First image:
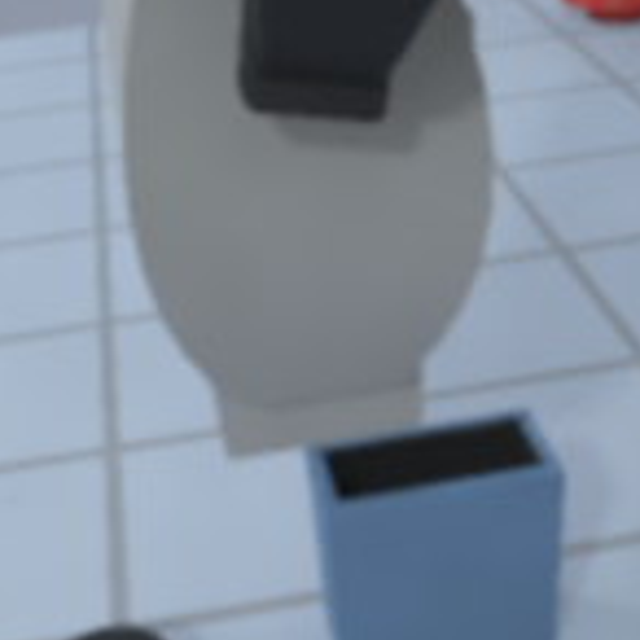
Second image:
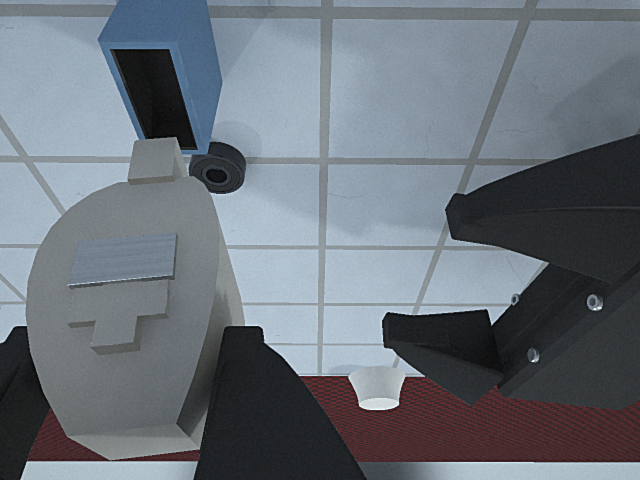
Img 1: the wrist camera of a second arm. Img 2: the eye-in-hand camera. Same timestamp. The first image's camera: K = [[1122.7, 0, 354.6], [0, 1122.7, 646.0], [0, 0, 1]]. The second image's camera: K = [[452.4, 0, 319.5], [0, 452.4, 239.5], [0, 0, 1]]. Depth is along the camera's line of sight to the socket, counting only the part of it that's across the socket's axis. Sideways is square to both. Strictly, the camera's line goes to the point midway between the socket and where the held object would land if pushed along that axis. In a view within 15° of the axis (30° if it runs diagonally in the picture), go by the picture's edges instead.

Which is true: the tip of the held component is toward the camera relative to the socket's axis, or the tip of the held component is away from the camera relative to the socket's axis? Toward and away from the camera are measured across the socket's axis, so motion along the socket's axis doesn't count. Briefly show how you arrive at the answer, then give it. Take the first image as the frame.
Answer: The first image: leading end at (319, 421), socket at (430, 457)
The second image: leading end at (170, 175), socket at (158, 104)
Let g be the gap along the axis, d the offset away from the first image's camera, and s the offset to the right in the first image
s ≈ -14.6 mm
In the first image it looks 5.4 mm out along the axis: 0.83 g + 0.56 d + 0.03 s = 5.4
In the second image it looks 8.1 mm across the axis (right is positive): -0.94 d - 0.35 s = 8.1
Solving: g = 9.2 mm, d = -3.2 mm
=> Toward
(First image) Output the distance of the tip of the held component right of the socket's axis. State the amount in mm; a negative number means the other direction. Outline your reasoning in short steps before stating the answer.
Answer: Leading end at (319, 421), socket at (430, 457)
Gap along the axis ≈ 9.1 mm
Pushed straight in, it lands at (325, 479)
Its miss has a component of 106.3 px left
Scale that way ≈ 7.27 px/mm
Offset = 106.3 / 7.27 = 14.6 mm
=> -14.6
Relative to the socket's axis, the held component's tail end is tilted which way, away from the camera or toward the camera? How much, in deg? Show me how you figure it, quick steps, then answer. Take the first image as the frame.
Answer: If it were straight, the held component would be seen about 58° from end-on
It's seen about 52° from end-on
Its tail end leans 58 - 52 = 6° toward the camera, so its leading end points away from the camera
=> Toward, 6°
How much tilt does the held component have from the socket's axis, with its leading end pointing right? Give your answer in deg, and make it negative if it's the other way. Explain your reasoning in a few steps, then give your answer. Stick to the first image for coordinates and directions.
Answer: Leading end at (319, 421)
30 mm back along its center line: (296, 206)
If it were straight, that would be at (292, 192)
The difference has a component of 4.4 px right
At about 8.92 px/mm, that's 4.4 / 8.92 = 0.5 mm
Its tail end leans asin(0.5 / 30) = 1° that way, so its leading end points left
=> -1
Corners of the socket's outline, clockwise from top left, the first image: (324, 451), (515, 418), (541, 463), (339, 500)
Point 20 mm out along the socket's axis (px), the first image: (425, 324)
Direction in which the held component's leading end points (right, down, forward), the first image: [0.06, 0.64, 0.76]
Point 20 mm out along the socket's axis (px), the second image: (138, 162)
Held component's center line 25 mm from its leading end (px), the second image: (161, 253)
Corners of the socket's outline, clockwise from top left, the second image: (112, 51), (167, 51), (195, 148), (151, 148)
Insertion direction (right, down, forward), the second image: [0.00, -0.80, 0.60]
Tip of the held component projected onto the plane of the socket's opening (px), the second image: (176, 151)
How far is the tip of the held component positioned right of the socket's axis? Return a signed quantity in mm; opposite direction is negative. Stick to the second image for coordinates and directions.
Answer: +7.5
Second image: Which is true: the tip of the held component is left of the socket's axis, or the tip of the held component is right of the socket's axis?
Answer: Right
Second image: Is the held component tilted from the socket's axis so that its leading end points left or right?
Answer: Left
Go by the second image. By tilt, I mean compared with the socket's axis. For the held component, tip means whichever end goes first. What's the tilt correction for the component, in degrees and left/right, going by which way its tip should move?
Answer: 6° right
